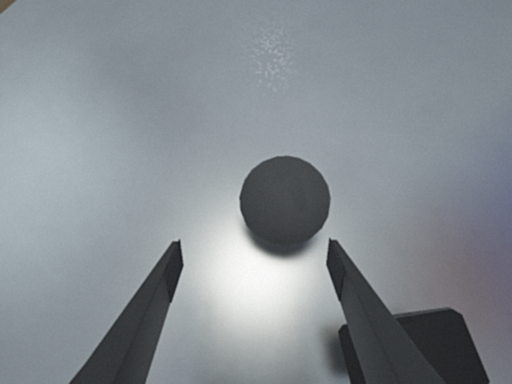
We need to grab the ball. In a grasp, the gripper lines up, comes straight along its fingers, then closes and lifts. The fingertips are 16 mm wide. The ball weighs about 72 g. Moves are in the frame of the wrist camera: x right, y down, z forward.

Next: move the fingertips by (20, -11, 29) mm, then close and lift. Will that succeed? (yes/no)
no

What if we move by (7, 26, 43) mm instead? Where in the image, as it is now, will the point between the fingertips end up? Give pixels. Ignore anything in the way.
(266, 279)

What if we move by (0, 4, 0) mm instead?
(253, 260)

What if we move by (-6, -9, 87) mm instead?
(247, 217)

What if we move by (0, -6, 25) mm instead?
(255, 231)
